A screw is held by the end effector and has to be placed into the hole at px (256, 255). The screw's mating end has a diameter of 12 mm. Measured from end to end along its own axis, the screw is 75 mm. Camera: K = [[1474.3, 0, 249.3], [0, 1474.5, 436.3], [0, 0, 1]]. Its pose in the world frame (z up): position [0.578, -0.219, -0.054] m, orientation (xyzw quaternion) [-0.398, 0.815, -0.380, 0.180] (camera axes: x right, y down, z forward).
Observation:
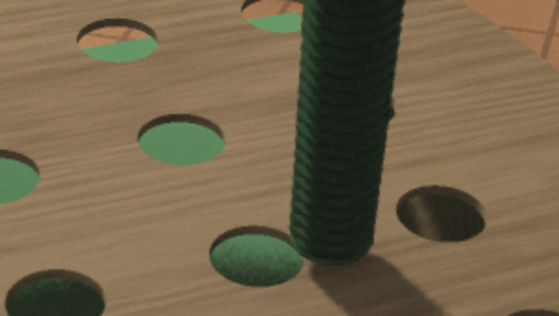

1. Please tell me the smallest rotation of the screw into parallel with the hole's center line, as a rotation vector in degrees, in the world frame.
[5, 4, 0]
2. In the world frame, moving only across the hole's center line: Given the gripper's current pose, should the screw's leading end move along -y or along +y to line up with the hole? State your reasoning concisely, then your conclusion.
Move right ≈ -9.9 mm, along [-0.67, -0.74, -0.05]
Move to the far side ≈ -2.1 mm, along [0.73, -0.68, 0.10]
y: -9.9 × -0.74 + -2.1 × -0.68 = 8.8 mm
Answer: +y
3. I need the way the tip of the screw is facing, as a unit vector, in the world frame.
[0.19, -0.12, -0.97]
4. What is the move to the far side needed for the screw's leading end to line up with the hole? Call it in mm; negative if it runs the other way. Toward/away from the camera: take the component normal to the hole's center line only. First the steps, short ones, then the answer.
Tip at [331, 237], hole at [256, 255]
Gap along the axis ≈ 2.7 mm
Pushed straight in, it lands at [329, 252]
Its miss has a component of 9.9 px to the far side
Scale that way ≈ 4.6 px/mm
Offset = 9.9 / 4.6 = 2.2 mm
Answer: -2.2
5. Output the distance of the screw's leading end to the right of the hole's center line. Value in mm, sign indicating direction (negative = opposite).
9.9
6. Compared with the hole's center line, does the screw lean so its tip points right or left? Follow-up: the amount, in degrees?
1° right
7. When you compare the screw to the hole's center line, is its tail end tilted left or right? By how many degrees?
1° left
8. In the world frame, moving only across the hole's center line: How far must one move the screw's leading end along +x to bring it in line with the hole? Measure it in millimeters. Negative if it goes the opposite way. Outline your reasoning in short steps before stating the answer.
Move right ≈ -9.9 mm, along [-0.67, -0.74, -0.05]
Move to the far side ≈ -2.1 mm, along [0.73, -0.68, 0.10]
x: -9.9 × -0.67 + -2.1 × 0.73 = 5.1 mm
Answer: 5.1
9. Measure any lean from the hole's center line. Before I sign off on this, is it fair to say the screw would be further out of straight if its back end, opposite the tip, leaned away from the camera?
No
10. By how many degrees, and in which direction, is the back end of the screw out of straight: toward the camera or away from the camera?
7°, toward the camera
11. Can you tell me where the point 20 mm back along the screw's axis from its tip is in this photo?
[342, 125]
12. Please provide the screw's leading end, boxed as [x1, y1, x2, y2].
[289, 207, 372, 267]
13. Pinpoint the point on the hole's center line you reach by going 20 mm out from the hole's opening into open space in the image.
[265, 134]
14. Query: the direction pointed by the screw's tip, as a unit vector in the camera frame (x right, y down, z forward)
[-0.03, 0.60, 0.80]
